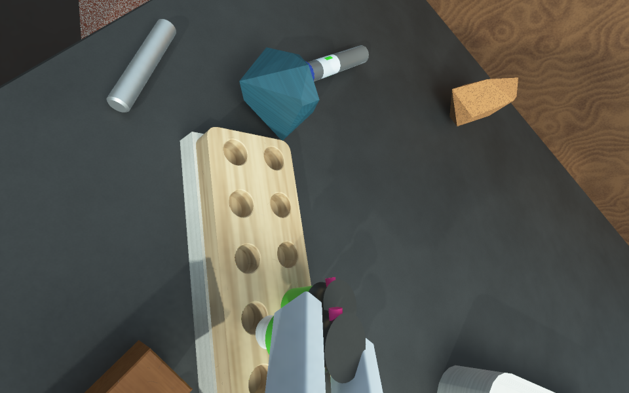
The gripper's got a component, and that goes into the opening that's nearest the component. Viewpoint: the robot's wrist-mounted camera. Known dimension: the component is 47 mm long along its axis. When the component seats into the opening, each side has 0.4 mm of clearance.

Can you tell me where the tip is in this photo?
(266, 331)
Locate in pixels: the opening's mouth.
(255, 317)
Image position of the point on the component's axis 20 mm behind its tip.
(296, 337)
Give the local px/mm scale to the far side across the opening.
1.7
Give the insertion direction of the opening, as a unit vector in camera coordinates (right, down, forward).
[-0.68, 0.27, 0.68]
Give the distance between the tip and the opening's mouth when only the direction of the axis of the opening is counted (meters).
0.0155 m
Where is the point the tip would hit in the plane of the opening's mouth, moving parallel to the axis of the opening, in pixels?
(247, 331)
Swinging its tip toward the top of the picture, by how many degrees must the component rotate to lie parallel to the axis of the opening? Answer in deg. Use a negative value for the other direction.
-7
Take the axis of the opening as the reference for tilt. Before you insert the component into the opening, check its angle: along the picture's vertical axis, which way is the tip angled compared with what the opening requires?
Up
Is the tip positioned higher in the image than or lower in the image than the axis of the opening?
Lower
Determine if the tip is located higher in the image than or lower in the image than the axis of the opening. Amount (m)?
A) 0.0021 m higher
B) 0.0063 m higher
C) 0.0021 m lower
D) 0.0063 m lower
D
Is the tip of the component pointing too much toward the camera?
Yes
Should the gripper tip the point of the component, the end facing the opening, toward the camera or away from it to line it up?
Away from it
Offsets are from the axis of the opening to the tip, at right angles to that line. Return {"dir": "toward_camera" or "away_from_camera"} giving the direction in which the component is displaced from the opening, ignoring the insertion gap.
{"dir": "toward_camera"}
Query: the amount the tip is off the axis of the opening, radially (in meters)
0.0074 m
